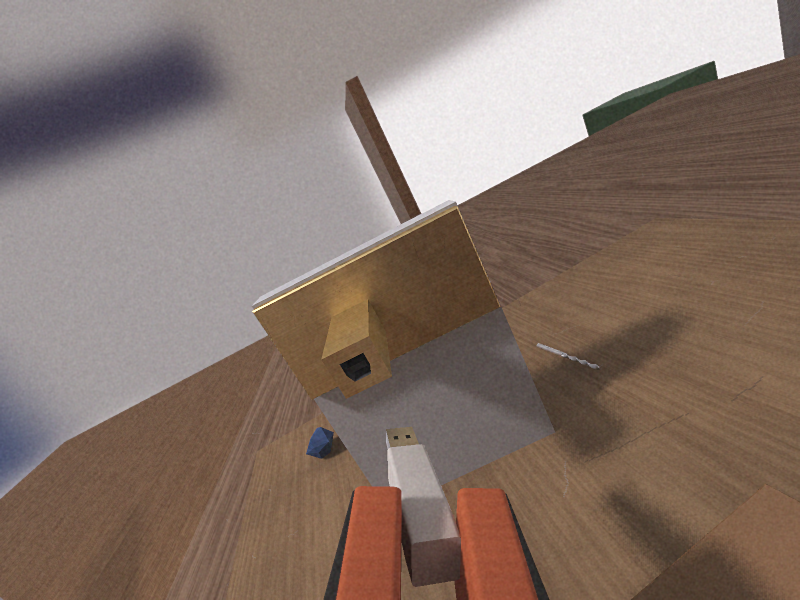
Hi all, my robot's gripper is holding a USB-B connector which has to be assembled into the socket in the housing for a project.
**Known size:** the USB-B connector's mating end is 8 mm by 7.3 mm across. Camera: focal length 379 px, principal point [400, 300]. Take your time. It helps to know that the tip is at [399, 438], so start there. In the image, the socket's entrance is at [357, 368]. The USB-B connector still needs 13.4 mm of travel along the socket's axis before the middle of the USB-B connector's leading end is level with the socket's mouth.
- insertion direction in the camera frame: [-0.09, -0.30, 0.95]

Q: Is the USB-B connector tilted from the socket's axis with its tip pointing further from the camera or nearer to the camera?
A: further

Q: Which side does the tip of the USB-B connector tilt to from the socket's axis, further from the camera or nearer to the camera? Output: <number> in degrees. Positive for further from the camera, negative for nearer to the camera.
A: +7.5

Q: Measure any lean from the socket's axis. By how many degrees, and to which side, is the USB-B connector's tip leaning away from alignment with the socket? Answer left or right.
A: 4.6 degrees, left

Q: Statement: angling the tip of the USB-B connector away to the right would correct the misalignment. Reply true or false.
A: true
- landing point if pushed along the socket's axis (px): [395, 413]
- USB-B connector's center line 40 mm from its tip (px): [430, 542]

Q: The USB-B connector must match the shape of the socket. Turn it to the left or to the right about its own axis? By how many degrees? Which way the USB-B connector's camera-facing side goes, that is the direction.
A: left, 26.5°
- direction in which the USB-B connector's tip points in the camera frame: [-0.16, -0.16, 0.97]

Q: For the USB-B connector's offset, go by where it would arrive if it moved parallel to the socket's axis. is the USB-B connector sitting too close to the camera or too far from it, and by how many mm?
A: too far from the camera, 18 mm

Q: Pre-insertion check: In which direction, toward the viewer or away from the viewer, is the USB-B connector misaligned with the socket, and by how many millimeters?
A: Away from the viewer, 18 mm
